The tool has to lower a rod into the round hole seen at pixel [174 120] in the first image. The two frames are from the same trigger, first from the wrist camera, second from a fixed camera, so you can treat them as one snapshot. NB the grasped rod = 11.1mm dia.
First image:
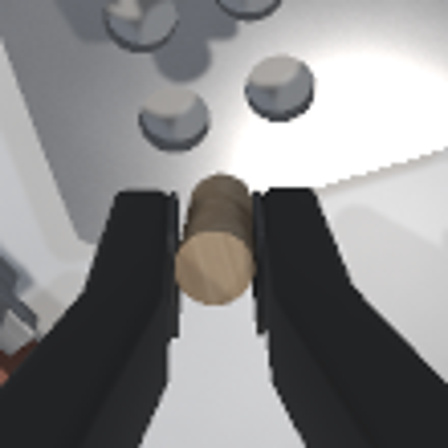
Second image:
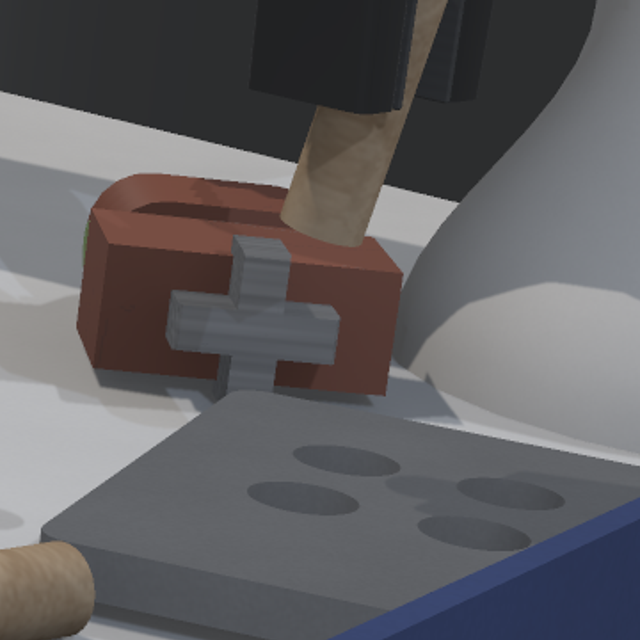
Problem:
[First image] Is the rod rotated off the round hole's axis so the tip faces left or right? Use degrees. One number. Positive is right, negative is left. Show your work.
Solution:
Tip at [221, 204]
30 mm back along its center line: [215, 258]
If it were straight, that would be at [225, 293]
The difference has a component of 11.0 px left
At about 6.95 px/mm, that's 11.0 / 6.95 = 1.6 mm
Its back end leans asin(1.6 / 30) = 3° that way, so its tip points right
Answer: +3
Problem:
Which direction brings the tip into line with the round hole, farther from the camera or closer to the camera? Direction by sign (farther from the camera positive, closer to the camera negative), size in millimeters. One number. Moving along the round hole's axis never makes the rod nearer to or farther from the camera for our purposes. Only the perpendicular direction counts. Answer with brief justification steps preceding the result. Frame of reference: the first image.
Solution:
The first image: tip at [221, 204], round hole at [174, 120]
The second image: tip at [320, 229], round hole at [346, 460]
Let g be the gap along the axis, d the offset away from the first image's camera, and s the offset to the right in the first image
s ≈ 8.9 mm
In the first image it looks 14.0 mm out along the axis: 0.36 g + 0.93 d - 0.06 s = 14.0
In the second image it looks 28.8 mm out along the axis: 0.97 g + 0.13 d - 0.22 s = 28.8
Solving: g = 31.2 mm, d = 3.5 mm
Answer: -3.5
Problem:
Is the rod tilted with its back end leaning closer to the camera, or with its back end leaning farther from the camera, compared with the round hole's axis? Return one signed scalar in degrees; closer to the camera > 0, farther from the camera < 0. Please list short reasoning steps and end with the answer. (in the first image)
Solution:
If it were straight, the rod would be seen about 26° from end-on
It's seen about 15° from end-on
Its back end leans 26 - 15 = 11° closer to the camera, so its tip points farther from the camera
Answer: +11
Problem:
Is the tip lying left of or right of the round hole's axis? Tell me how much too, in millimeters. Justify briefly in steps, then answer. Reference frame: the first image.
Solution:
Tip at [221, 204], round hole at [174, 120]
Gap along the axis ≈ 31.3 mm
Pushed straight in, it lands at [218, 136]
Its miss has a component of 44.4 px right
Scale that way ≈ 4.96 px/mm
Offset = 44.4 / 4.96 = 9.0 mm
Answer: 9.0 mm right
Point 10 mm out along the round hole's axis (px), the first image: [173, 139]
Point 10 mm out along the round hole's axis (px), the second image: [357, 387]
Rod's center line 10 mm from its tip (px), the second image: [346, 157]
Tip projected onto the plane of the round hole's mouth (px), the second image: [287, 463]
